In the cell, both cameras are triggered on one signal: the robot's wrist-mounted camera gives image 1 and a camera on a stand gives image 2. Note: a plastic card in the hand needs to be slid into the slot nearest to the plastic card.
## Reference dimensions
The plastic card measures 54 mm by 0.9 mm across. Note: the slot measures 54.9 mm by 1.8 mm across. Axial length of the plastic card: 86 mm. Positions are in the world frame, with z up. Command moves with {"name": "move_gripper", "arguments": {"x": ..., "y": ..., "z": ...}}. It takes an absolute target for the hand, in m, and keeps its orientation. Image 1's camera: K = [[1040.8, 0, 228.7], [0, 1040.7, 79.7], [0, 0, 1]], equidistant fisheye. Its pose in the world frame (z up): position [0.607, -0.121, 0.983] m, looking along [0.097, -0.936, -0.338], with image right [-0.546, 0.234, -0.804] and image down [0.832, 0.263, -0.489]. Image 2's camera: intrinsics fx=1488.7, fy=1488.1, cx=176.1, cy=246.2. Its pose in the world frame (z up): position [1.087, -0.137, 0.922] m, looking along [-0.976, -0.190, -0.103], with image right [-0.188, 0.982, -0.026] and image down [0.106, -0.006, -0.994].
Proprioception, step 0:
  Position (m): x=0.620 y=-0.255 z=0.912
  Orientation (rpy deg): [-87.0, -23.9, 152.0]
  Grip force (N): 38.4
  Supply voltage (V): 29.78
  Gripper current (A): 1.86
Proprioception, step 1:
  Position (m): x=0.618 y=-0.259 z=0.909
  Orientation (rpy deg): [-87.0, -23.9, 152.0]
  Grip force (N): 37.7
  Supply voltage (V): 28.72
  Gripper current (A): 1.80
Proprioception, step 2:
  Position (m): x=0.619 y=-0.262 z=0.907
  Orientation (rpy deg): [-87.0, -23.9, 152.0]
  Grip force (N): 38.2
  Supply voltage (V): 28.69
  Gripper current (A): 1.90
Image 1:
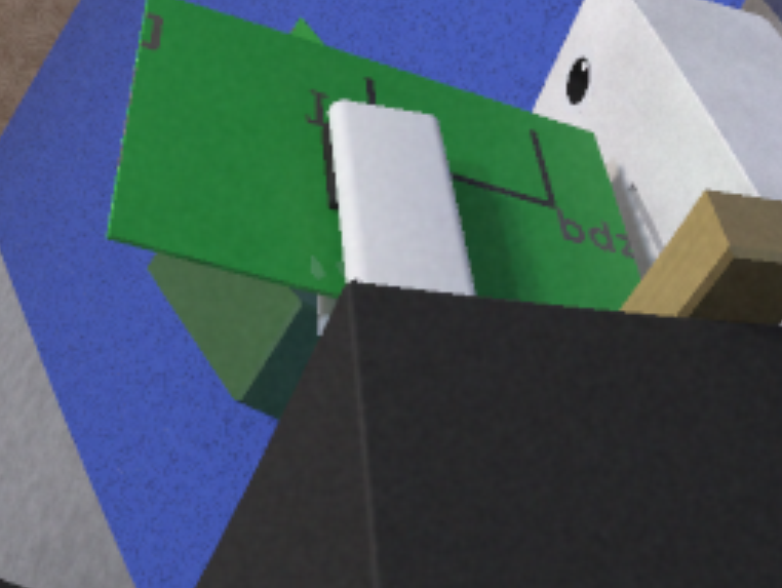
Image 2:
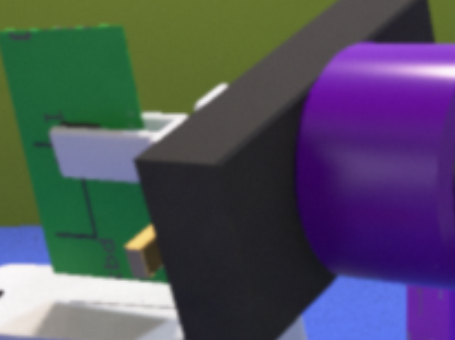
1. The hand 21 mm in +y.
{"name": "move_gripper", "arguments": {"x": 0.619, "y": -0.241, "z": 0.907}}
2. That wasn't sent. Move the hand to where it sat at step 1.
{"name": "move_gripper", "arguments": {"x": 0.618, "y": -0.259, "z": 0.909}}
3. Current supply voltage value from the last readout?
28.69 V
